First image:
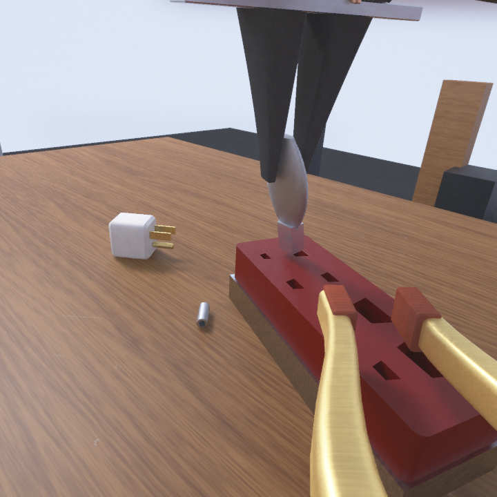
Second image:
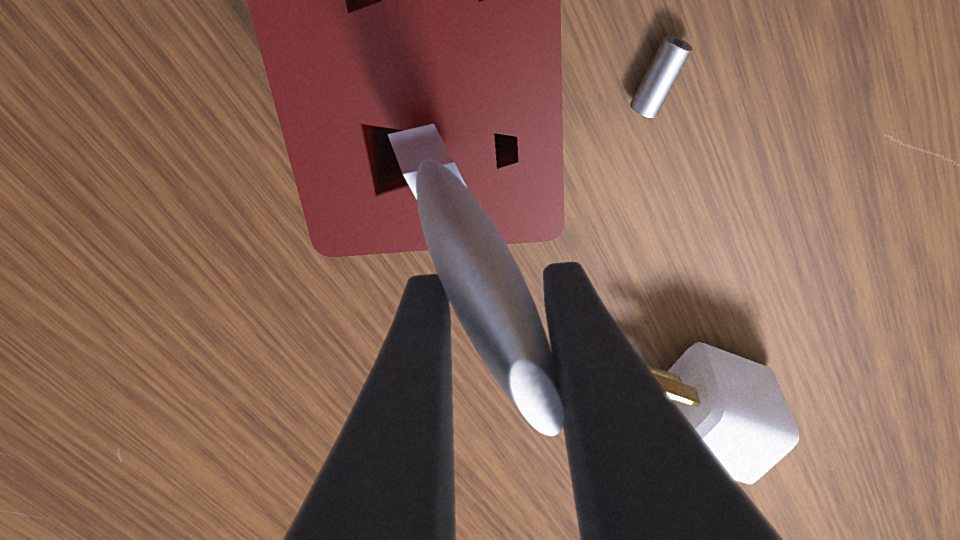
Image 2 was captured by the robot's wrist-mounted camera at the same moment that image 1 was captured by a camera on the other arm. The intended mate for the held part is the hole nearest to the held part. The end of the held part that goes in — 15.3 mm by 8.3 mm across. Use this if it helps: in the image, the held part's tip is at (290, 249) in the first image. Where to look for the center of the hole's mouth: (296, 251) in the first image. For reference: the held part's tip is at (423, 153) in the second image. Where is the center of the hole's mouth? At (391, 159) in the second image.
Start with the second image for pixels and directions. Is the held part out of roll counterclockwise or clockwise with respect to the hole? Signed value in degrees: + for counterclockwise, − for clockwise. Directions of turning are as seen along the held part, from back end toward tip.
18

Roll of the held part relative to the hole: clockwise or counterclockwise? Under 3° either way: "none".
Counterclockwise

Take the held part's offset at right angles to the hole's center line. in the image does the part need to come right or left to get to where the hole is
left

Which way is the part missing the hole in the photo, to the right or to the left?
It's missing it to the right.

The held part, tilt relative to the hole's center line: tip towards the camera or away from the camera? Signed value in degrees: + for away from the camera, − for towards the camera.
9

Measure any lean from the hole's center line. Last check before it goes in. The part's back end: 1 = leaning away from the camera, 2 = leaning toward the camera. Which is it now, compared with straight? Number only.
2

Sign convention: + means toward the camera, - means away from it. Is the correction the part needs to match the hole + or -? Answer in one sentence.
The correction is -.
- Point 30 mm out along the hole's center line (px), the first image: (302, 206)
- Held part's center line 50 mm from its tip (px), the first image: (286, 174)
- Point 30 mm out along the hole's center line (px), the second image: (377, 253)
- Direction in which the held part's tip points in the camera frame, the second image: [-0.24, -0.50, 0.83]
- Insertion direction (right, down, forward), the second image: [-0.02, -0.62, 0.78]
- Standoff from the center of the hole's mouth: 4 mm
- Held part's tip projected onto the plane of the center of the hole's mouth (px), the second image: (424, 143)
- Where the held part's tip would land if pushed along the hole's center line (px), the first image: (289, 254)

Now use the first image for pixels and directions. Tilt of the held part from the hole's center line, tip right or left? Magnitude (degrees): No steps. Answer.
Right, 8°

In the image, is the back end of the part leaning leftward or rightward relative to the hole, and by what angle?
Leftward, 8°
